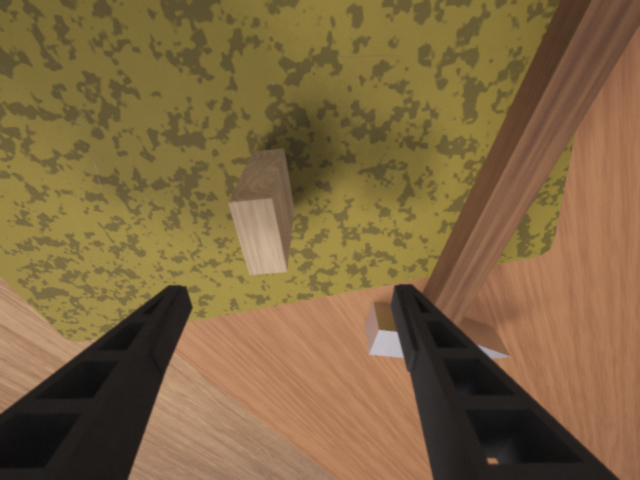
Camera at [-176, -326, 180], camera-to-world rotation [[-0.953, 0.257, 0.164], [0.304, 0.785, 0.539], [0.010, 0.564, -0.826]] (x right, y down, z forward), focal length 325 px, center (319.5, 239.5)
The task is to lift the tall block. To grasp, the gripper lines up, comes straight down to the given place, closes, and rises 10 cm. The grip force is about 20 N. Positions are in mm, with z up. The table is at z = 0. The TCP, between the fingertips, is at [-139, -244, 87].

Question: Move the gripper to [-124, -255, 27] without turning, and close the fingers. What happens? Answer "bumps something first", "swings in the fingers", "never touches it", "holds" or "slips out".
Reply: holds

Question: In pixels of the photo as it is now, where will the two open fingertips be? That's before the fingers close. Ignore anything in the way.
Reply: [191, 209] and [339, 208]
